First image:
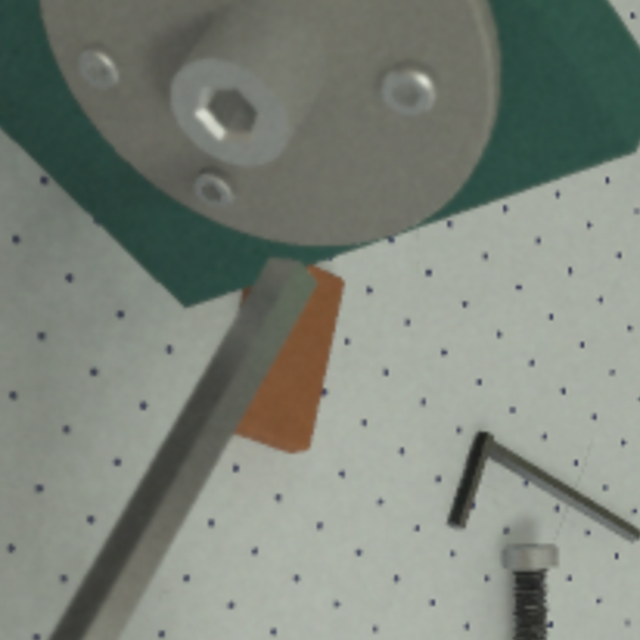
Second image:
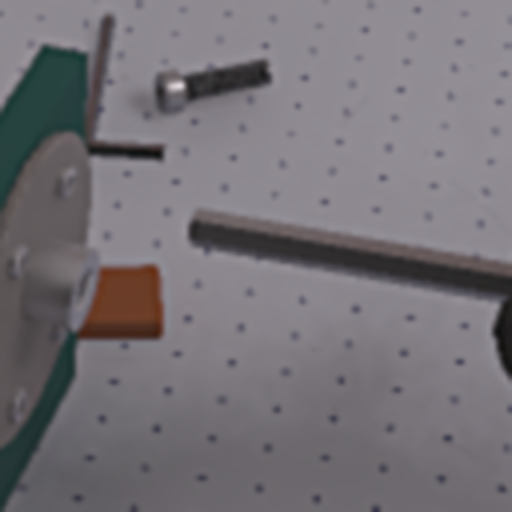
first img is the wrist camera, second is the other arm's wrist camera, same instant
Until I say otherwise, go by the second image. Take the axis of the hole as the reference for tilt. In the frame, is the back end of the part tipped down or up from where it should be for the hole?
up
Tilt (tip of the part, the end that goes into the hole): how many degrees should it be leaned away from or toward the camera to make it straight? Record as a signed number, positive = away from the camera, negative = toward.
-4°
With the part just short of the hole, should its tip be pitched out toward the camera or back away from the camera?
Out toward the camera
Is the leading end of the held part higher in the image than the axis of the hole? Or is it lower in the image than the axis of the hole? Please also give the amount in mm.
14 mm higher
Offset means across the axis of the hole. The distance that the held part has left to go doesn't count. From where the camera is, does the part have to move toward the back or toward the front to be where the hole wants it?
front
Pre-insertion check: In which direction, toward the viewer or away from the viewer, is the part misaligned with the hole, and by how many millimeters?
Away from the viewer, 4 mm
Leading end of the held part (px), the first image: (290, 276)
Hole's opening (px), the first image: (227, 115)
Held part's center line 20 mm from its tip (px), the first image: (200, 433)
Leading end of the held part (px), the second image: (192, 227)
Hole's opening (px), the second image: (84, 290)
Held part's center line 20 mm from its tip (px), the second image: (317, 249)
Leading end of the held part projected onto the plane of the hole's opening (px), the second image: (113, 208)
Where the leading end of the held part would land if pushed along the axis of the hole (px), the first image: (351, 175)
